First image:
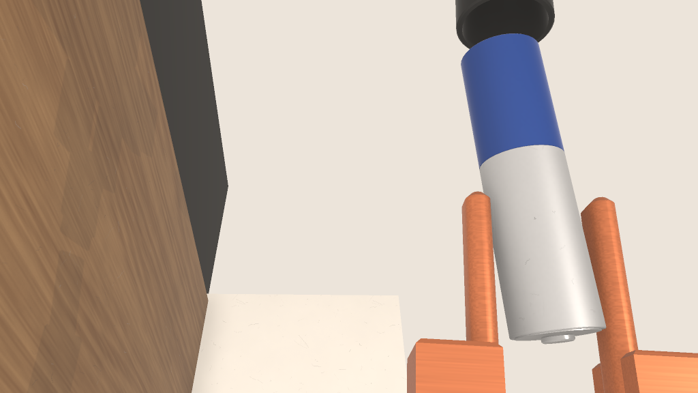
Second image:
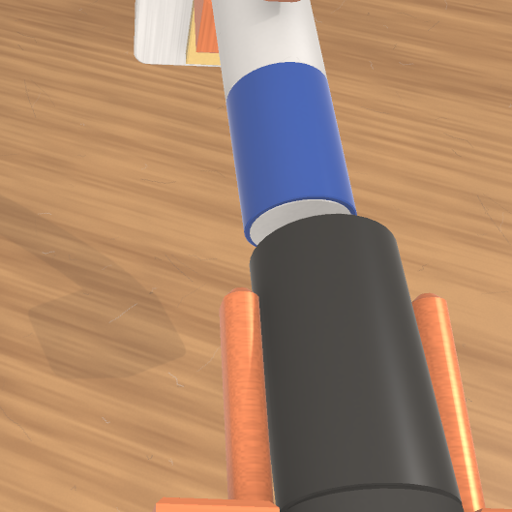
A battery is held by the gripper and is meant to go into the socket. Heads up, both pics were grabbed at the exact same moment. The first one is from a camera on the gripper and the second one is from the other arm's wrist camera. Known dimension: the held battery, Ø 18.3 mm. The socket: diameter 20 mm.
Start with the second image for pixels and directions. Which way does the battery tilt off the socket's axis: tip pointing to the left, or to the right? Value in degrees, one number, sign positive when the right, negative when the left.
0.7
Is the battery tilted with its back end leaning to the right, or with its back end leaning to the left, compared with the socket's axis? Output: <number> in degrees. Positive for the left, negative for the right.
0.7
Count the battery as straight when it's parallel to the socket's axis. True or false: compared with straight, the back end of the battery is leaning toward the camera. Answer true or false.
true
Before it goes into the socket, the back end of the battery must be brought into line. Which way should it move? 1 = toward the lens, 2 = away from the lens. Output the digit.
2
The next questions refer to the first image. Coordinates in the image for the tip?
x=499, y=56
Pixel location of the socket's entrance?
x=504, y=26
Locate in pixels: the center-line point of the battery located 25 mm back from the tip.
x=519, y=151
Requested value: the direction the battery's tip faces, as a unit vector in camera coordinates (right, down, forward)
[-0.08, -0.93, 0.35]
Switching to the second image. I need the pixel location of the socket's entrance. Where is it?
x=321, y=257
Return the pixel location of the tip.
x=300, y=227
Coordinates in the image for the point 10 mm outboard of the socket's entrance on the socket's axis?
x=313, y=209
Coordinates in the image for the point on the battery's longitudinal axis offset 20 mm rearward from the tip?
x=282, y=131
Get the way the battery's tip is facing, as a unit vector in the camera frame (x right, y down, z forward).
[0.03, 0.89, -0.46]
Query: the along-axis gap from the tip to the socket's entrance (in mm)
7 mm
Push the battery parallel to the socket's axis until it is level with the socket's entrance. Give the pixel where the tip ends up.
x=305, y=261
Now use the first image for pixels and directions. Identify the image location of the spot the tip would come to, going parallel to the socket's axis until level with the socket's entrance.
x=497, y=32
